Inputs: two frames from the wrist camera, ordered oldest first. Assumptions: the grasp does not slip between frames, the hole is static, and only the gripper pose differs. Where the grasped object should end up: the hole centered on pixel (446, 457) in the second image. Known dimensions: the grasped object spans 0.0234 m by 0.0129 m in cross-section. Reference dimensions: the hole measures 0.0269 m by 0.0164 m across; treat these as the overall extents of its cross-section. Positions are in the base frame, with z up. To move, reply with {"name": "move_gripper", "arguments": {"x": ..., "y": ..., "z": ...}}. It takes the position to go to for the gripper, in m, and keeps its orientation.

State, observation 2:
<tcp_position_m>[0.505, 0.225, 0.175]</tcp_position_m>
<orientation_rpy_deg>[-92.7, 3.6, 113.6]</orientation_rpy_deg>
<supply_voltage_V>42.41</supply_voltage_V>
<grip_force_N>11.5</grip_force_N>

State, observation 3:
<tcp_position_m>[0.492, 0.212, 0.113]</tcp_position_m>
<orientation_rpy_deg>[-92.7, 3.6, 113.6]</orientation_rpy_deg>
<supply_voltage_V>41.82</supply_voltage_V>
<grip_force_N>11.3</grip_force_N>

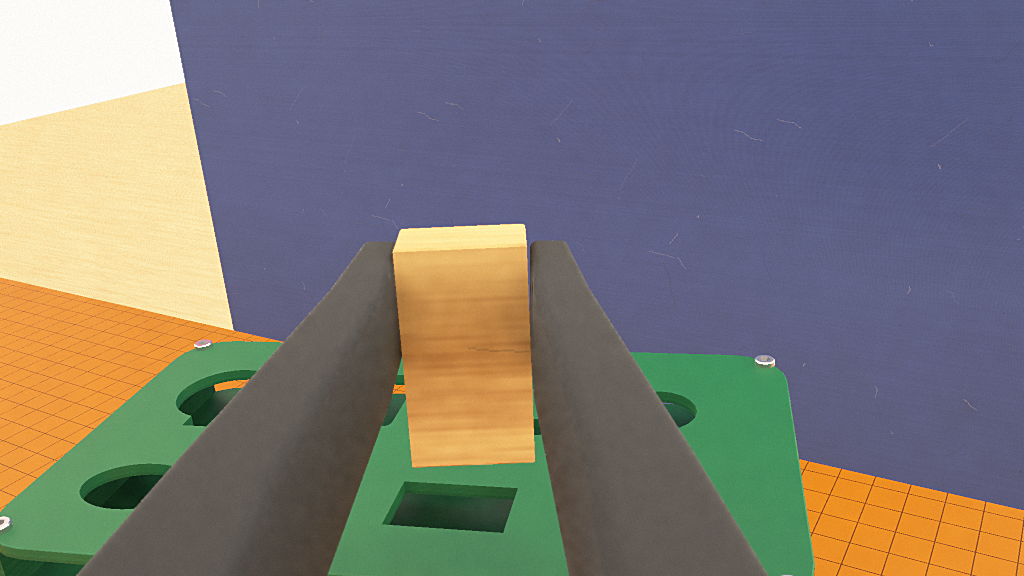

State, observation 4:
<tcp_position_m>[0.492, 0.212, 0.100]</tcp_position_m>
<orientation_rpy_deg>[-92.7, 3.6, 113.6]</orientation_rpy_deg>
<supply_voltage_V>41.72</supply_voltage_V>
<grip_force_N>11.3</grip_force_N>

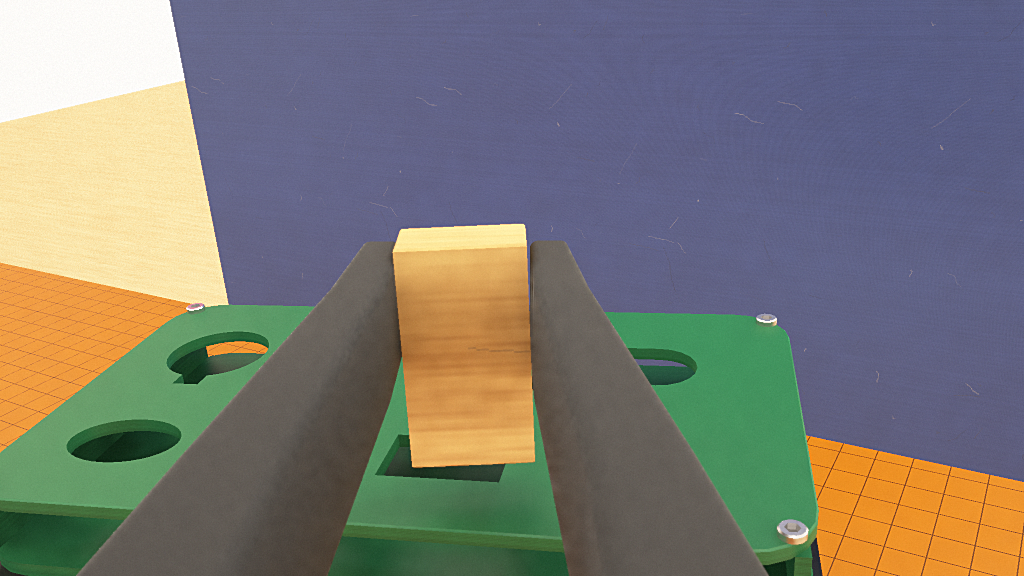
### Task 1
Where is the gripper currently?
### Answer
[0.492, 0.212, 0.100]
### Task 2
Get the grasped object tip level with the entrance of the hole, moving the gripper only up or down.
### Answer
{"name": "move_gripper", "arguments": {"x": 0.492, "y": 0.212, "z": 0.089}}
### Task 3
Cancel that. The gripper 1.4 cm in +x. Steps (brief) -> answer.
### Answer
Now at [0.492, 0.212, 0.100]
Move by [0.014, 0.000, 0.000]
x: 0.492 + 0.014 = 0.506
y: 0.212 + 0.000 = 0.212
z: 0.100 + 0.000 = 0.100
Answer: {"name": "move_gripper", "arguments": {"x": 0.506, "y": 0.212, "z": 0.100}}
